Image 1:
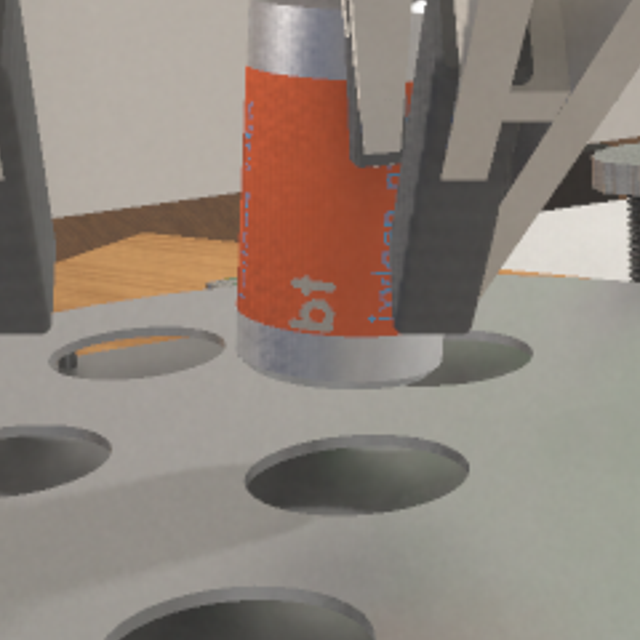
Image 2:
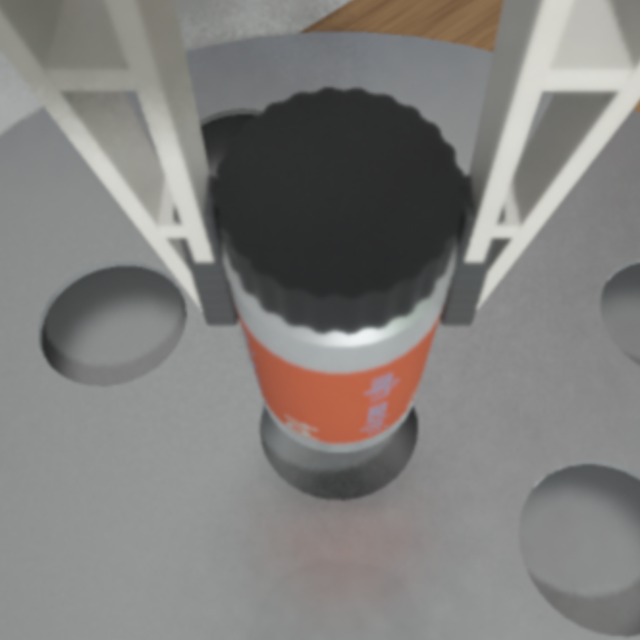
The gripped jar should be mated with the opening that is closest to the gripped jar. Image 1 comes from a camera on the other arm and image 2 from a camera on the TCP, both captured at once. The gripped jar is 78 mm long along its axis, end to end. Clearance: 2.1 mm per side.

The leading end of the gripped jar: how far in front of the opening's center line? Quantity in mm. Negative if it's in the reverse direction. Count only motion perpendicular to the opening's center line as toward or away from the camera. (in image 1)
0.3
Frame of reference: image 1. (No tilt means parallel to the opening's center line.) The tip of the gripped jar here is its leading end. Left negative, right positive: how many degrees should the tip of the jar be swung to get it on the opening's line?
7°
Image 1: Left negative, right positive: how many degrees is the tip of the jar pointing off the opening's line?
-7°
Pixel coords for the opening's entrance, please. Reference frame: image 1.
[356, 472]
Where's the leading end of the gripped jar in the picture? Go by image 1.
[337, 363]
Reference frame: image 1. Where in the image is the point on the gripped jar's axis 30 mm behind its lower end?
[346, 199]
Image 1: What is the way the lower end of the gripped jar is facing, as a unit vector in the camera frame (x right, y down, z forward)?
[-0.04, 0.97, 0.26]
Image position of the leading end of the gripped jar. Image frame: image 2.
[338, 377]
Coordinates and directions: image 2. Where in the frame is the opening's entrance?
[338, 422]
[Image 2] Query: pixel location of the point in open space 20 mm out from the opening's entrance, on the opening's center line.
[338, 388]
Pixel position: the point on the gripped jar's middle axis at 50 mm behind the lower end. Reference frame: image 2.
[339, 279]
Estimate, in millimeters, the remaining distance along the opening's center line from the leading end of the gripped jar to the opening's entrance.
21.3 mm
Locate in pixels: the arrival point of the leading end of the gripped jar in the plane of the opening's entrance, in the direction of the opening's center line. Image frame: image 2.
[339, 415]
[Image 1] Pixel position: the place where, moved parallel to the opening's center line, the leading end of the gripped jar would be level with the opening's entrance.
[345, 474]
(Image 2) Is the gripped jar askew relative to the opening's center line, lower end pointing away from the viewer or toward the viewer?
Away
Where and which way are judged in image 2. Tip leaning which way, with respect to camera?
Away from the camera.
